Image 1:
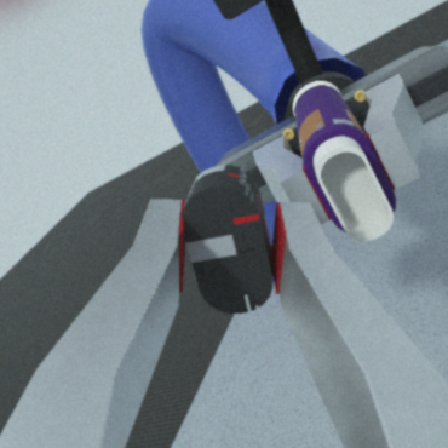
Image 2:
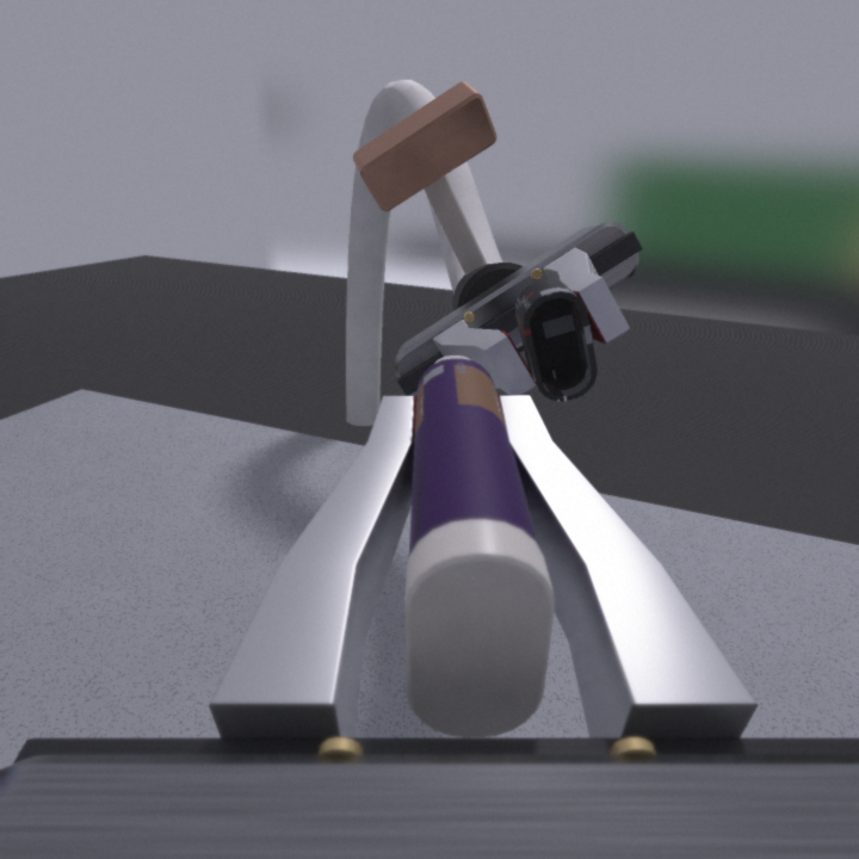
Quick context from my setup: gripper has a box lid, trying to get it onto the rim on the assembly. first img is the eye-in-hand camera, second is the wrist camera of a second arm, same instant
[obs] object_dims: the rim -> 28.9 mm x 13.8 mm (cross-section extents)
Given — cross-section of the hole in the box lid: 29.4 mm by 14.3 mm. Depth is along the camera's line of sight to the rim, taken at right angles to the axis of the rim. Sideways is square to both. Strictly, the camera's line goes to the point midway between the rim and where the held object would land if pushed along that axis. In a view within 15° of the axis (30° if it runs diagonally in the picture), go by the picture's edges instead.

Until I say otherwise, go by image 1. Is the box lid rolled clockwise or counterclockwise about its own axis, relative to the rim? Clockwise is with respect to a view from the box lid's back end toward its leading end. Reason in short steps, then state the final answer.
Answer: Across its leading end, its midline runs from (198, 231) to (266, 219)
Matched to the rim, that would run from (202, 240) to (262, 210)
So it's rolled about 17° clockwise
Answer: clockwise
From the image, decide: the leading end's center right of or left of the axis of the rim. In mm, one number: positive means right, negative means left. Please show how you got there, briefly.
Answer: Leading end at (232, 225), rim at (355, 195)
Gap along the axis ≈ 12.1 mm
Pushed straight on, it lands at (234, 208)
Its miss has a component of 121.0 px left
Scale that way ≈ 3.67 px/mm
Offset = 121.0 / 3.67 = 33.0 mm
Answer: -33.0
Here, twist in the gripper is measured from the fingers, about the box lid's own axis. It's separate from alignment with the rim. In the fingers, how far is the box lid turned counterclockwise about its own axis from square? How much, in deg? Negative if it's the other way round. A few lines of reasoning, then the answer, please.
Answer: Across its leading end, its midline runs from (198, 231) to (266, 219)
Square in the fingers, that would run from (197, 223) to (266, 227)
So it's rolled about 15° counterclockwise
Answer: +15
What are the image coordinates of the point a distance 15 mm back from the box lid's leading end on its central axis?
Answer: (228, 250)
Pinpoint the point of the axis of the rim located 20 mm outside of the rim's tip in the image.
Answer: (366, 223)
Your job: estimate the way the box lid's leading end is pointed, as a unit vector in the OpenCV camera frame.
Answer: [0.08, -0.40, 0.91]
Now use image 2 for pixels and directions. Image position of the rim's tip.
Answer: (453, 405)
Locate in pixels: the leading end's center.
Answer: (561, 349)
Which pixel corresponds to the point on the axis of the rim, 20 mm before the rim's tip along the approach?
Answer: (451, 379)
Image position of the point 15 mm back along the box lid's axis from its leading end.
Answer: (551, 333)
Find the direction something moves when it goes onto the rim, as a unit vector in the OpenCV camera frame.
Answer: [0.00, 0.44, -0.90]
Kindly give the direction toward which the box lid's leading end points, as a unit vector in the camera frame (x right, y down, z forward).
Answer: [0.00, 0.44, -0.90]
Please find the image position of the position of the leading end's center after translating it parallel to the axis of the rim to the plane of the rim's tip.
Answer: (570, 363)
